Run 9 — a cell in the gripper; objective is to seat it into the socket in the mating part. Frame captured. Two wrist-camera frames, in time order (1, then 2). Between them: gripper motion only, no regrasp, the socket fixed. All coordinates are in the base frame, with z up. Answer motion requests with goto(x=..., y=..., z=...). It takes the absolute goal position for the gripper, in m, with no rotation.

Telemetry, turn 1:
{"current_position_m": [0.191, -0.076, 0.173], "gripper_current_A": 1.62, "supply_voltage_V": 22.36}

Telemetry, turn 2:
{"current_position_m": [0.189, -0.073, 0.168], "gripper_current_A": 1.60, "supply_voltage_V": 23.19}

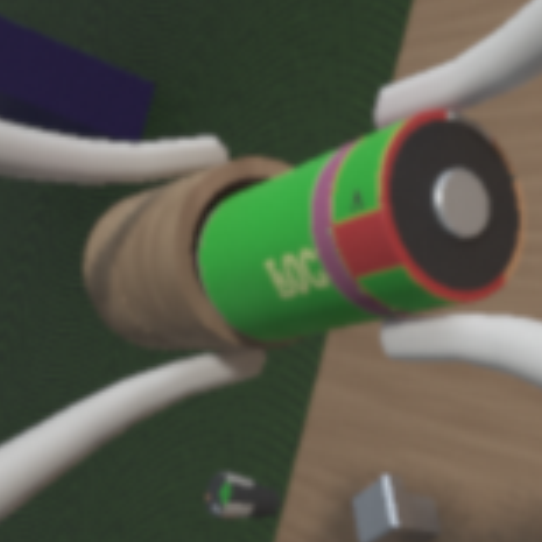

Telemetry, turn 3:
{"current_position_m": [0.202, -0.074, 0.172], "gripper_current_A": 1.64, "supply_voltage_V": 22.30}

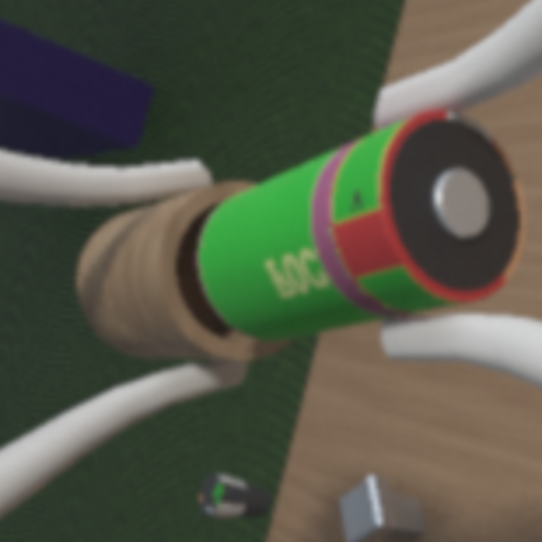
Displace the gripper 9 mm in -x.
goto(x=0.193, y=-0.074, z=0.172)

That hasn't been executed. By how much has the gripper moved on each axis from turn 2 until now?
[0.013, -0.001, 0.004]
